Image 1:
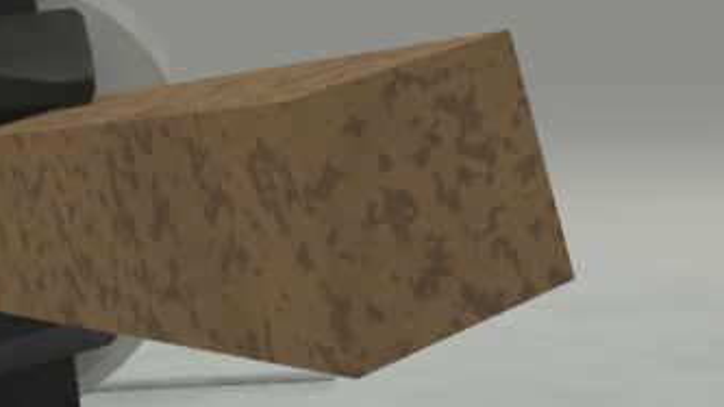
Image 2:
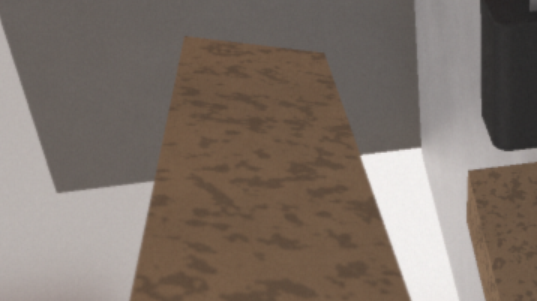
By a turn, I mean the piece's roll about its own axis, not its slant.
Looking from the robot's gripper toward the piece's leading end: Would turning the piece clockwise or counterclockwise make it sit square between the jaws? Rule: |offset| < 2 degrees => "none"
counterclockwise

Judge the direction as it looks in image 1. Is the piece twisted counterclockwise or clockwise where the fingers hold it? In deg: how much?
counterclockwise, 7 degrees

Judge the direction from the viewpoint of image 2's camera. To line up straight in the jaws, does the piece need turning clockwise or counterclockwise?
counterclockwise

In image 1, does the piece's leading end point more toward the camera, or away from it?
toward

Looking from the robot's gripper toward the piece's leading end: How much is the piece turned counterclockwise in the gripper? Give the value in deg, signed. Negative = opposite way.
-7
